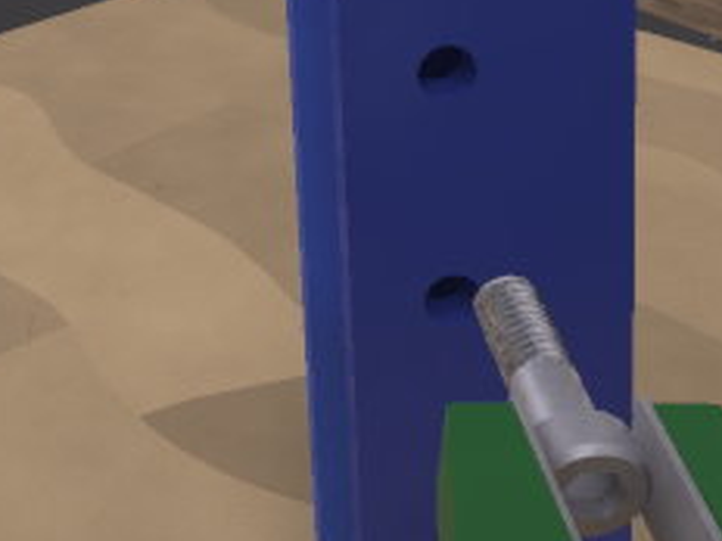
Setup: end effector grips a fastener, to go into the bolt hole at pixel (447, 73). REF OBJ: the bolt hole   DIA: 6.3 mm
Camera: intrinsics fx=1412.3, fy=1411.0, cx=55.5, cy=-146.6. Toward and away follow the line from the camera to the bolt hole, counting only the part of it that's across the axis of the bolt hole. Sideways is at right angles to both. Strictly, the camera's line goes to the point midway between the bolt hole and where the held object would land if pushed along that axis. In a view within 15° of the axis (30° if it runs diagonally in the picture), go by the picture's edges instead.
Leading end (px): (505, 300)
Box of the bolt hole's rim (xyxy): [417, 45, 476, 100]
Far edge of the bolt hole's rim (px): (461, 96)
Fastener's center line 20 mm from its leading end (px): (581, 468)
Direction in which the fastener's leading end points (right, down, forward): [0.00, -0.36, 0.93]
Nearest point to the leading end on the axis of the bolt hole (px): (519, 181)
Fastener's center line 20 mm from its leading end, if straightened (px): (583, 440)
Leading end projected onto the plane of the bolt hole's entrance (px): (436, 175)
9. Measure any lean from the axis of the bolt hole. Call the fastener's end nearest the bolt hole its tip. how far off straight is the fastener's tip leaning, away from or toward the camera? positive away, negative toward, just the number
-6°
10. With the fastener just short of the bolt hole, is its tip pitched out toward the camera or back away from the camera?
Out toward the camera
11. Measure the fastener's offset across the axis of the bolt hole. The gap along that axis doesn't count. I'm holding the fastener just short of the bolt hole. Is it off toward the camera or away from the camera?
It's off away from the camera.
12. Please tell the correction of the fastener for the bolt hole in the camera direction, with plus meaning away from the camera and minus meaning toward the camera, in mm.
-10.0 mm
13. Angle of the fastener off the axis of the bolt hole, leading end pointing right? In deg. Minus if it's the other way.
3
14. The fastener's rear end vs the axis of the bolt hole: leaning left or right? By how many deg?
Left, 3°
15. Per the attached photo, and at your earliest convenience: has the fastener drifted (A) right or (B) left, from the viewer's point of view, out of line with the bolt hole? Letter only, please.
B
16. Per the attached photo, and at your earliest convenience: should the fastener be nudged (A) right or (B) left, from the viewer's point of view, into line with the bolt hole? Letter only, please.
A
